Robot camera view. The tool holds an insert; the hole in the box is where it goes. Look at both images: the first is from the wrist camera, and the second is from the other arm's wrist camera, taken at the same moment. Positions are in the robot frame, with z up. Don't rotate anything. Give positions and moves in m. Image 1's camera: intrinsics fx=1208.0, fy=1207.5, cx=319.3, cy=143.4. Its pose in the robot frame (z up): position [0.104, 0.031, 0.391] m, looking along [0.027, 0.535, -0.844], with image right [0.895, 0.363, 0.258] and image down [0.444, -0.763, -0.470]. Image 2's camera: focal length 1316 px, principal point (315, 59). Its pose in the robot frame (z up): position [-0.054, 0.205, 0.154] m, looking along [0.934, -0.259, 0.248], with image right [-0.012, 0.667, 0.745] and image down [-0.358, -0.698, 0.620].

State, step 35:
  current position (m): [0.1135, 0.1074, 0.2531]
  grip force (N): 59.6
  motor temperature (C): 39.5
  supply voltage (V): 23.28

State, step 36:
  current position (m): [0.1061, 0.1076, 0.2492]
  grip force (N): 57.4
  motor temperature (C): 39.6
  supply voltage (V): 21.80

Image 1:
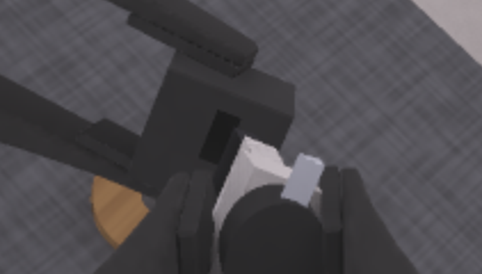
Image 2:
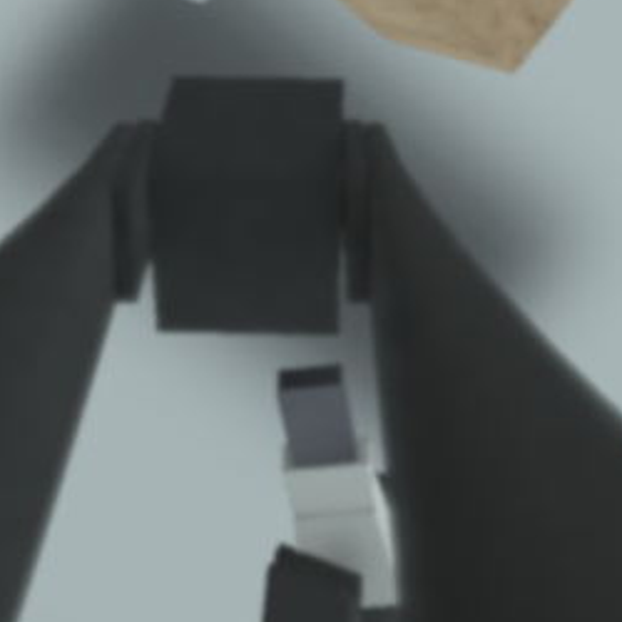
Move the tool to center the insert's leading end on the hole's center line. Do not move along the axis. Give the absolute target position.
[0.1039, 0.1046, 0.2463]
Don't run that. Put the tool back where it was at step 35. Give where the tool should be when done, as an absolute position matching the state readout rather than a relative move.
[0.1135, 0.1074, 0.2531]
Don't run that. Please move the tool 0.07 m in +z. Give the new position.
[0.1061, 0.1076, 0.3192]
